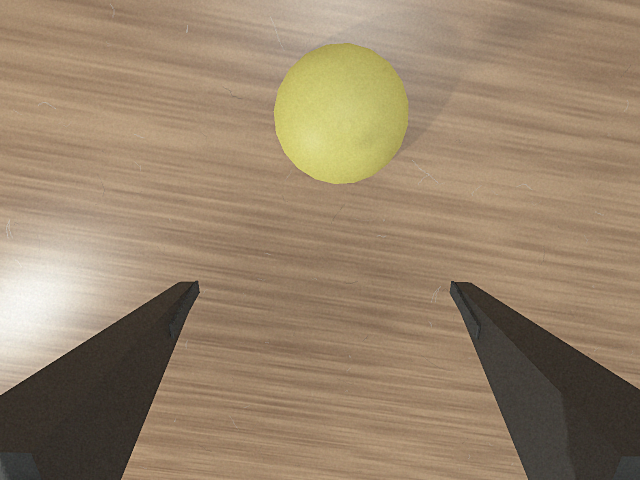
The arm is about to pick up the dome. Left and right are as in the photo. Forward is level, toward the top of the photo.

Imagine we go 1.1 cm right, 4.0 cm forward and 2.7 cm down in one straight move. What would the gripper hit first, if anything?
Nothing
